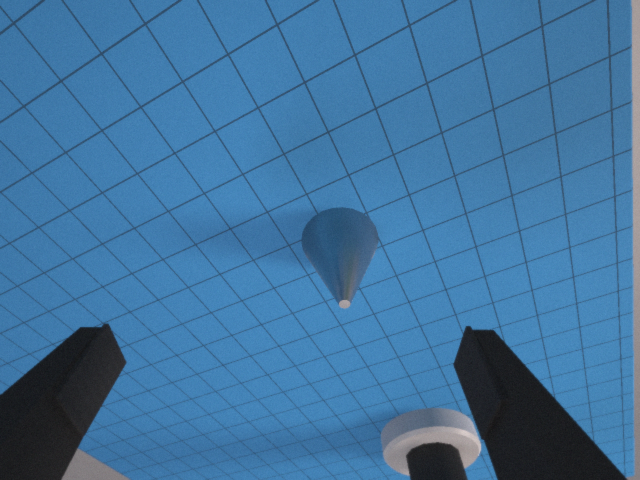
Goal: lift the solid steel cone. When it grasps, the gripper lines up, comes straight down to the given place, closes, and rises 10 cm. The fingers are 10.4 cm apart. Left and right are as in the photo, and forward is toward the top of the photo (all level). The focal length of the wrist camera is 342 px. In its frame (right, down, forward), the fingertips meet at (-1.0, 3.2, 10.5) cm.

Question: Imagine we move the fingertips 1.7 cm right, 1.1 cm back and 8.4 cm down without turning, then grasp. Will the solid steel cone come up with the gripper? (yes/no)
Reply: no
